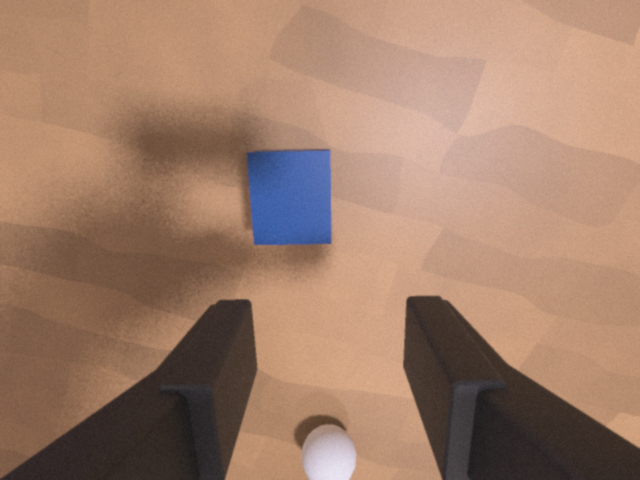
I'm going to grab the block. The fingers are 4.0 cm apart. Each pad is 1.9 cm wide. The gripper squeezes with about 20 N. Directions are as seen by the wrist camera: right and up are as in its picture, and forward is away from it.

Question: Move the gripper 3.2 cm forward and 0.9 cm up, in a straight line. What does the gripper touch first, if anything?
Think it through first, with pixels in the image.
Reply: Path of the gripper's tip: [329, 334] to [328, 284]
Height above the table: 9.5 cm to 6.2 cm
Nothing is in the way.
Answer: Nothing
